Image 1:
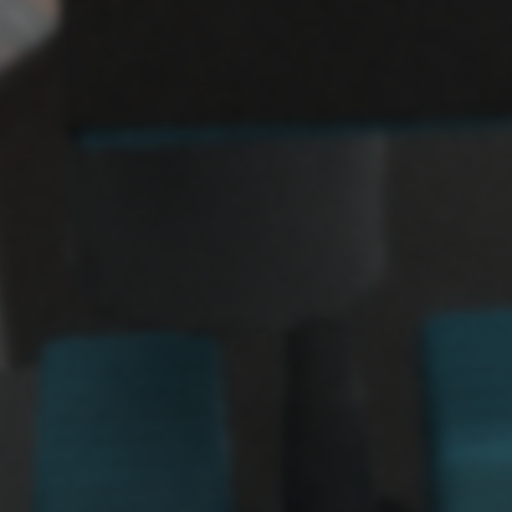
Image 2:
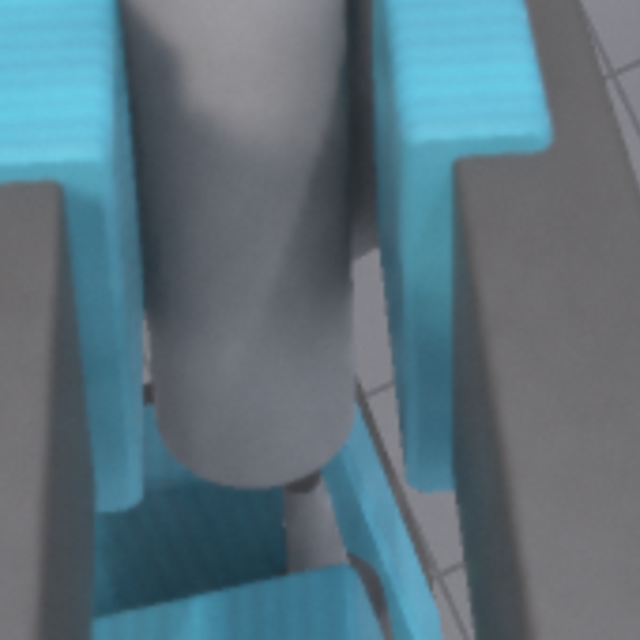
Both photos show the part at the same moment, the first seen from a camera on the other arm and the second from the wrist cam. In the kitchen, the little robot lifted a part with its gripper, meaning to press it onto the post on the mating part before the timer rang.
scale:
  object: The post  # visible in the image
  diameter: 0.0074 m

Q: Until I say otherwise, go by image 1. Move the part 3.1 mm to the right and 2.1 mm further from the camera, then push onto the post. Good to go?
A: No. Swing the part's back end 2° to the left and 6° nearer to the camera, pivoting on its leading end. Then make that move, and guide it straight on.
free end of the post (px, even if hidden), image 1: (314, 299)
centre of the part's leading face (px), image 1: (226, 278)
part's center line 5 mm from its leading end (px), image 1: (221, 143)
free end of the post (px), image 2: (301, 476)
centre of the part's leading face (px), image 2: (255, 407)
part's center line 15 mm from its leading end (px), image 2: (243, 203)
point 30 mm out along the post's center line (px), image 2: (218, 34)
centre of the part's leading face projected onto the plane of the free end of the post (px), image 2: (261, 436)
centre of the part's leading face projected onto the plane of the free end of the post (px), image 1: (230, 333)
